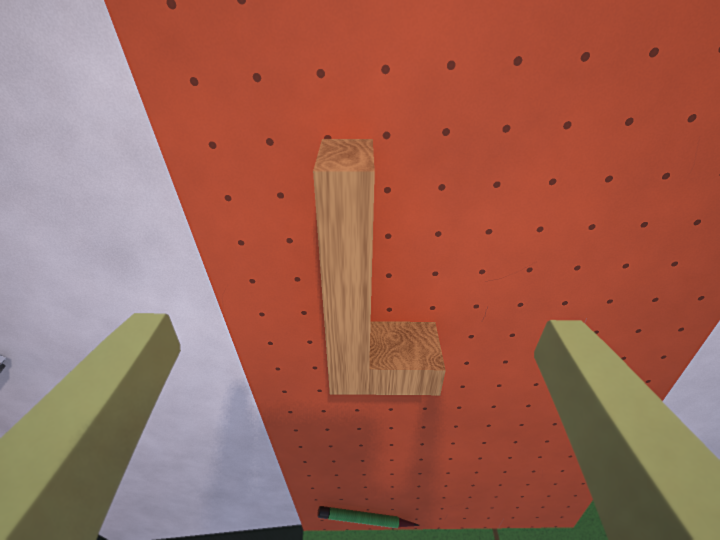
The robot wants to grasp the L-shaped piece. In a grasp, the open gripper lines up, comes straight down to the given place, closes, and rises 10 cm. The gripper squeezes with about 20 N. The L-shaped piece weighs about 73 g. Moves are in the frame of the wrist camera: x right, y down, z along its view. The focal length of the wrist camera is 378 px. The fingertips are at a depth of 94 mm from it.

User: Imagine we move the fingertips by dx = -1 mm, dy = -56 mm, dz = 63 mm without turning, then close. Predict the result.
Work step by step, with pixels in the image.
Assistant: Open fingertips: (246, 171) and (464, 175)
Their height above the table: 9 mm
Way in: clear.
The fingers overlap it by 26 mm from their tips.
Width at the pads: 21 mm
Once gripped, the pads press on it head-on.
Weight: about 73 g
Center of mass: (362, 303), 65 mm horizontally from the middle of where it's gripped
The pads can hold that.
Answer: It's held firmly, and lifts cleanly.
